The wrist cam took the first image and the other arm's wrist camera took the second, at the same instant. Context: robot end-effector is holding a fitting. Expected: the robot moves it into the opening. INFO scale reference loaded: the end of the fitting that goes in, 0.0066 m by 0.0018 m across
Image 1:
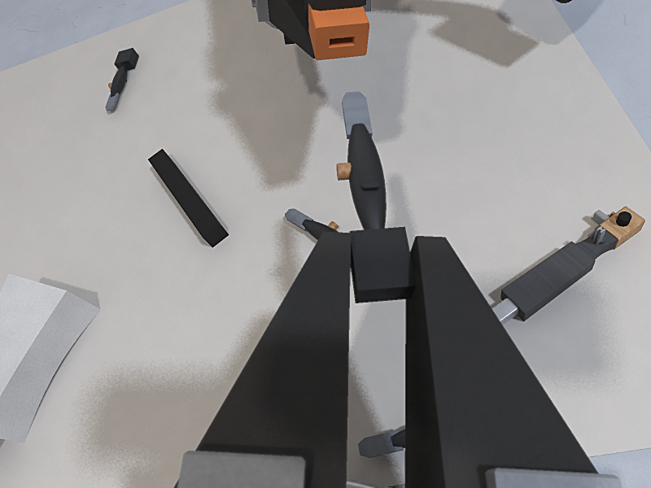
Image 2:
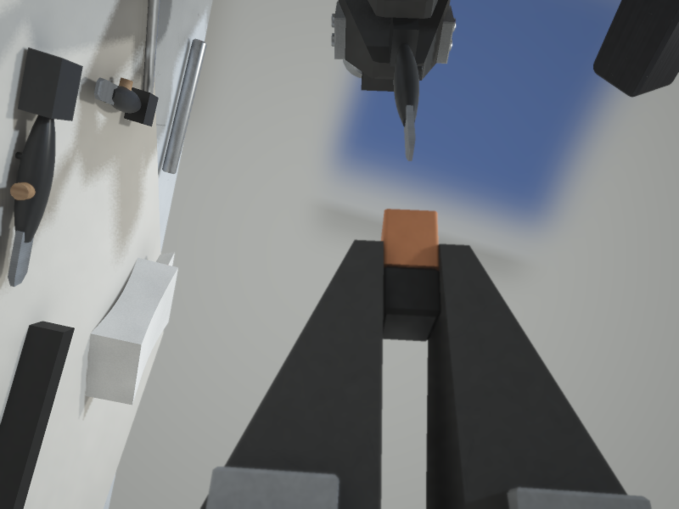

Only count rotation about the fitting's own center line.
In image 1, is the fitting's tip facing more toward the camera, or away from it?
away
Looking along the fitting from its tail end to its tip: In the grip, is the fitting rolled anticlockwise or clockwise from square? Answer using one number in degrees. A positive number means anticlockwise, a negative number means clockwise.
-0.3
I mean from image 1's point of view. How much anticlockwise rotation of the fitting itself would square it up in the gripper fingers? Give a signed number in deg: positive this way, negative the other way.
0.3
